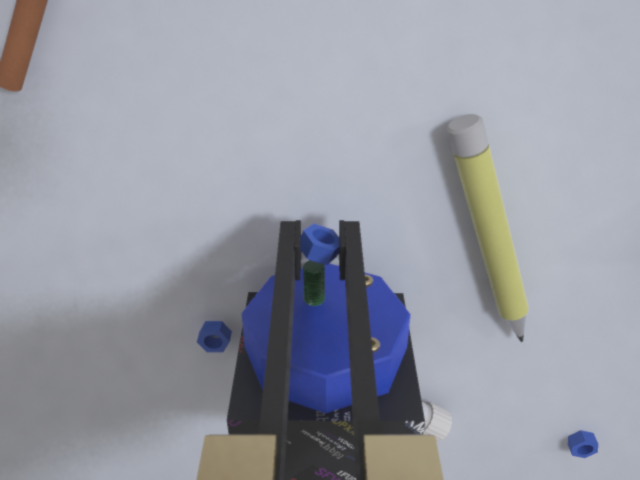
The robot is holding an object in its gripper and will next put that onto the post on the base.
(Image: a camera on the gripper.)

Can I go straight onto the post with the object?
No. Swing the object's tail end 21 deg to the left, pivoting on its leading end. Move the object 1 mm to the left. Then guide it straight on.
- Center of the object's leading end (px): [316, 251]
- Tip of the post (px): [314, 265]
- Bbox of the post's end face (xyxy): [303, 259, 324, 272]
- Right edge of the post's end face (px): [324, 265]
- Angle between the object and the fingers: 91 deg
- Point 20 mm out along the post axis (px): [313, 217]
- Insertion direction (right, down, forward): [0.00, 0.82, 0.57]
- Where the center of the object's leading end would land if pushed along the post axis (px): [316, 265]
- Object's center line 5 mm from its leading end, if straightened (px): [316, 240]
